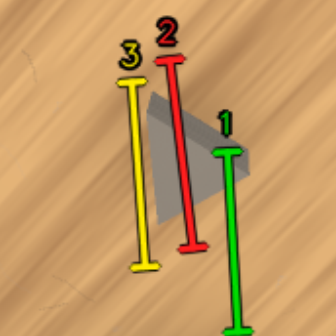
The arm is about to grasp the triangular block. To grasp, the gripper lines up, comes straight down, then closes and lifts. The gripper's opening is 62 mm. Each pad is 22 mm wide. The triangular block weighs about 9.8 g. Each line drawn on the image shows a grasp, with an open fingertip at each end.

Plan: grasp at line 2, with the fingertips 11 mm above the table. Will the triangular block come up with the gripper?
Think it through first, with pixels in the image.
Open fingertips: [169, 60] and [193, 248]
Way in: clear.
The fingers overlap it by 10 mm from their tips.
Width at the pads: 35 mm
Once gripped, the pads press on it head-on.
Weight: about 9.8 g
Center of mass: [186, 158], 3 mm horizontally from the middle of where it's gripped
The pads can hold that.
Answer: Yes
